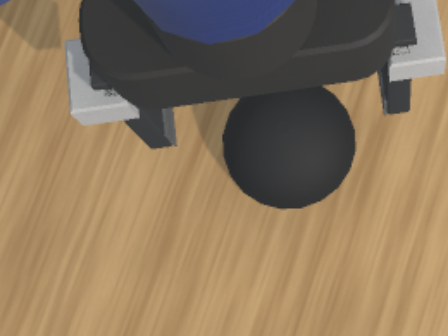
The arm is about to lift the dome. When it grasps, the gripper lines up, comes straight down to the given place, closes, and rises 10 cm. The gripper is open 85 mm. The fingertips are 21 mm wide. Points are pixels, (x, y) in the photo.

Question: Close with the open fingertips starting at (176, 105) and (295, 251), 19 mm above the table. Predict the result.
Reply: It slips out as the fingers close.
